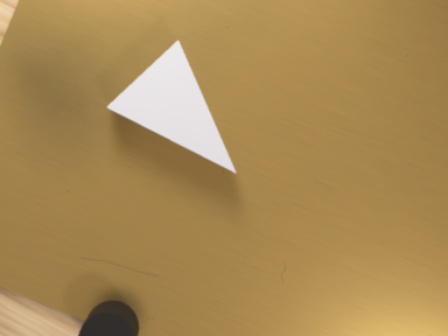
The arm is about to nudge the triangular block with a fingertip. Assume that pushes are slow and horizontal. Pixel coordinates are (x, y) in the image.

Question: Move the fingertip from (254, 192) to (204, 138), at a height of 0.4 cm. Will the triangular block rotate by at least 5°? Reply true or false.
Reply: false
